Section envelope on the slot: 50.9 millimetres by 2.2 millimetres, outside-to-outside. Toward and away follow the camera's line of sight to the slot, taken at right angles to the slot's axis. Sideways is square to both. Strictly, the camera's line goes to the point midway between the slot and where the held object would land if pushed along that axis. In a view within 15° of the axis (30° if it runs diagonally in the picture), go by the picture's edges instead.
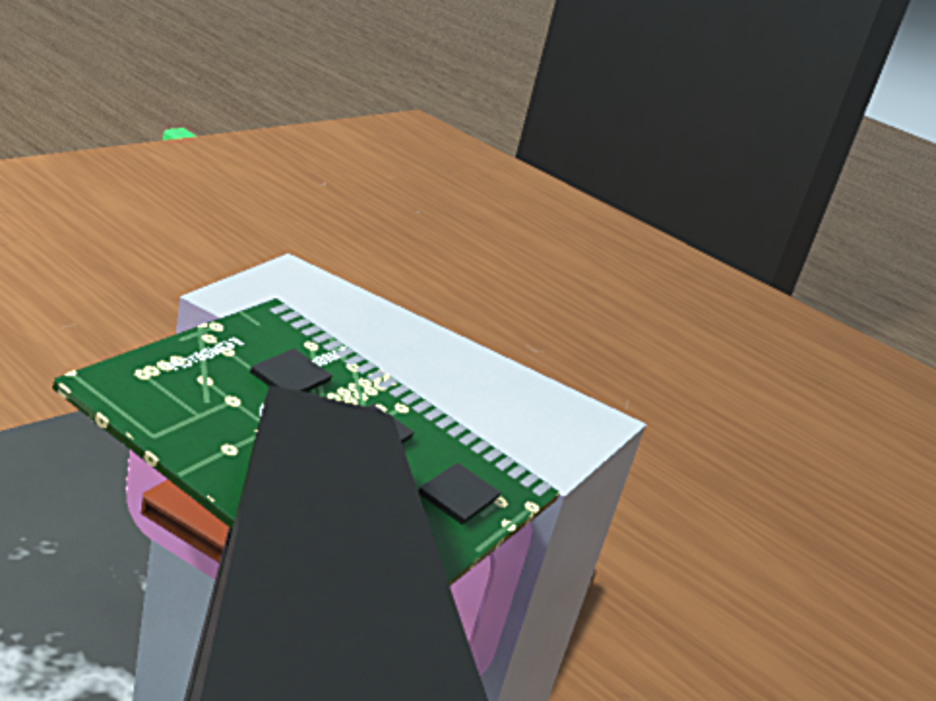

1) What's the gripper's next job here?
Swing the gripped board's tail end 3 degrees away from the camera, pivoting on its leading end. Roll it 8 degrees counterclockwise, as seen from its tail end. Shift the gripped board 10.4 mm down in the image and 50.3 mm away from the camera. Then slide it straight in.
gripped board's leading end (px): (410, 394)
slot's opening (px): (257, 577)
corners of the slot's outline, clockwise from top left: (145, 502), (382, 649), (380, 660), (144, 512)
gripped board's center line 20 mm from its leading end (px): (327, 438)
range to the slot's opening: 20.9 cm
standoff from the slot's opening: 1.8 mm
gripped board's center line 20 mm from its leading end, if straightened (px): (325, 445)
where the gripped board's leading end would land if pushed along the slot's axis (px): (416, 390)
